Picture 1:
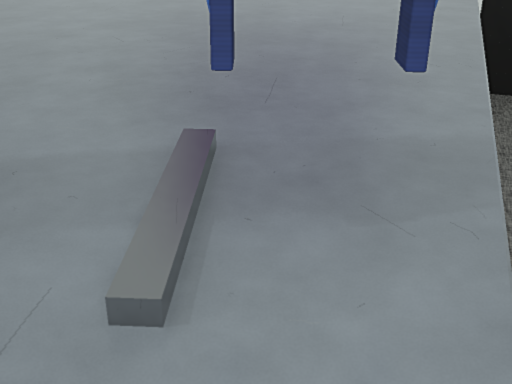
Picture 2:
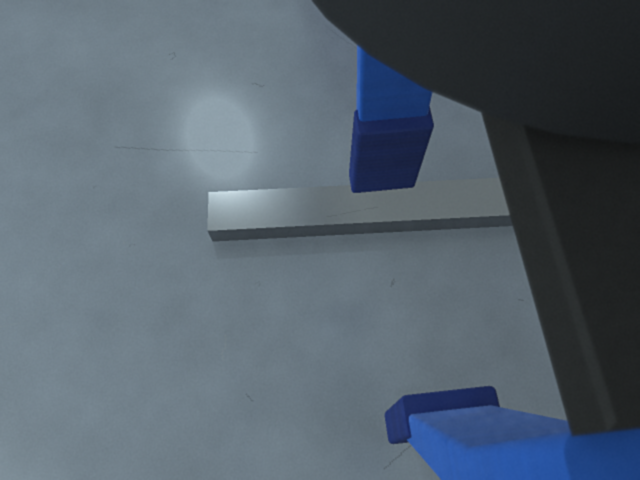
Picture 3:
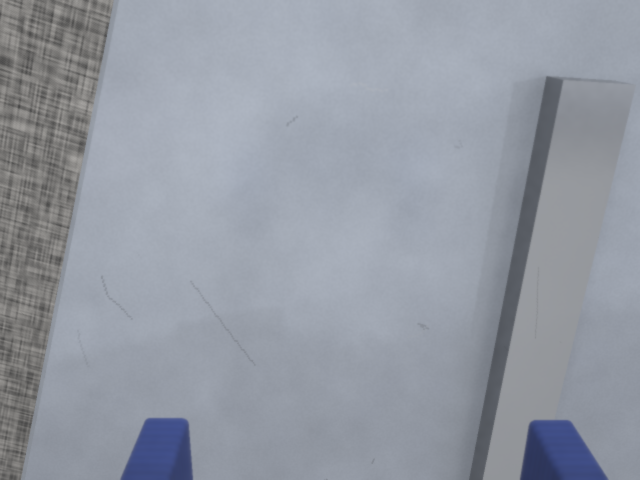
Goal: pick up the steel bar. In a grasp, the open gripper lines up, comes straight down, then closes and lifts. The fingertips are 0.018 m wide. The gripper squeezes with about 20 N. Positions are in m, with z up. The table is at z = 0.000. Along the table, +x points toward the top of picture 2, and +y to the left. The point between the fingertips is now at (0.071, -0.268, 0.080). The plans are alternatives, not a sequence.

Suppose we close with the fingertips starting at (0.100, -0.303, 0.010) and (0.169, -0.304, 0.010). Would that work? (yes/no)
yes

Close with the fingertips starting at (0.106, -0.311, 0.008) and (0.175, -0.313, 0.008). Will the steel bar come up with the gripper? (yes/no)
yes

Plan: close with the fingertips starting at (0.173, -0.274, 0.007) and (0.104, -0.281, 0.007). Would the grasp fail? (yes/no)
no

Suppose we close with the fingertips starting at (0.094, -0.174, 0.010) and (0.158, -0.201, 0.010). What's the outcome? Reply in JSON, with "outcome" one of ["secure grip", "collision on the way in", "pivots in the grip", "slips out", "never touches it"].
{"outcome": "slips out"}

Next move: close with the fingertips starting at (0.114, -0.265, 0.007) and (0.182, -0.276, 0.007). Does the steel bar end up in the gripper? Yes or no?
Yes

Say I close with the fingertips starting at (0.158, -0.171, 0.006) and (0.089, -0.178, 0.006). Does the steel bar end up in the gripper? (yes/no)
no

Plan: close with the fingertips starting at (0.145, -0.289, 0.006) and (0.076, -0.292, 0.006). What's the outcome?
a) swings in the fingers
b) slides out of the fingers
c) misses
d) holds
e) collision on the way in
e

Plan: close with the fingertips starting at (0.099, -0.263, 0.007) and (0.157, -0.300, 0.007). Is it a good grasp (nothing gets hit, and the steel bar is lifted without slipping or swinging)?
Yes

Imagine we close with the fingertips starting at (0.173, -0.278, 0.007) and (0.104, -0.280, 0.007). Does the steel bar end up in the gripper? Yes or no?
Yes
